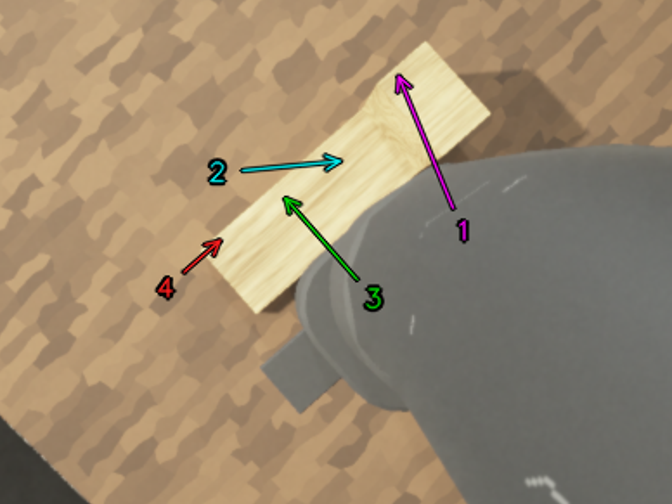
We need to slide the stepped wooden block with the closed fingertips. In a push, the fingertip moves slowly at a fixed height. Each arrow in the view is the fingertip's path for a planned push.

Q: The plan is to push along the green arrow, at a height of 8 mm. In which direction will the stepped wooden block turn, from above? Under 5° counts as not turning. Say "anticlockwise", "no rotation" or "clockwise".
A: clockwise
